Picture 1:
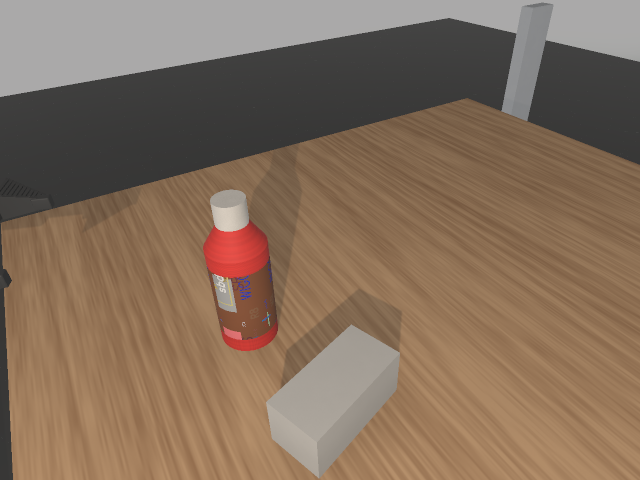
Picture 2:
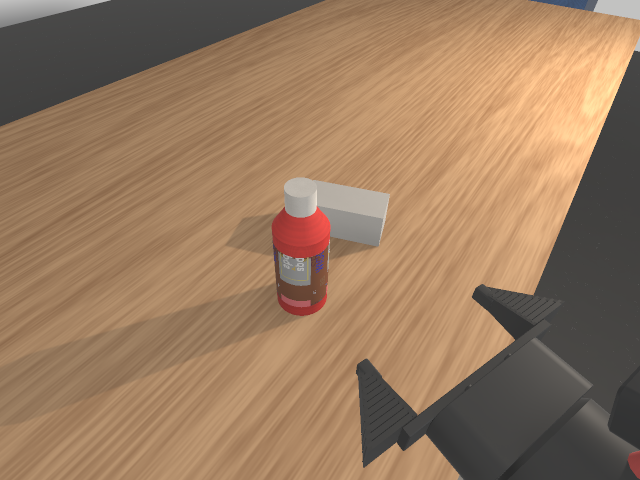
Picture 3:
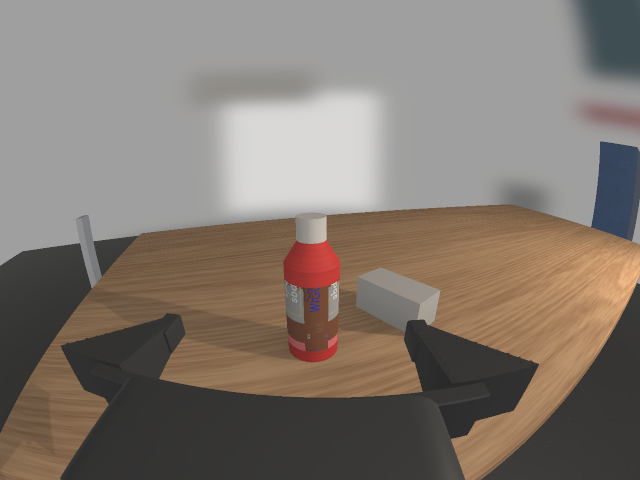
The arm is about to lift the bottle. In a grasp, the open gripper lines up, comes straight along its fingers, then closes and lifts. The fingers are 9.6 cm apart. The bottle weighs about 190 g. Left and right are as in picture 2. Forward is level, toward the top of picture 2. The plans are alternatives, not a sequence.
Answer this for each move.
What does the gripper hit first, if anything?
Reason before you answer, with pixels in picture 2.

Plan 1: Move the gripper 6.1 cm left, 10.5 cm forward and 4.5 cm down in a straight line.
Path of the gripper's tip: (423, 324) to (326, 254)
Height above the table: 13.2 cm to 8.7 cm
Nothing is in the way.
Answer: Nothing

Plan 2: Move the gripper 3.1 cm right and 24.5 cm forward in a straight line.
Path of the gripper's tip: (423, 324) to (411, 133)
Height above the table: 13.2 cm to 13.2 cm
Nothing is in the way.
Answer: Nothing
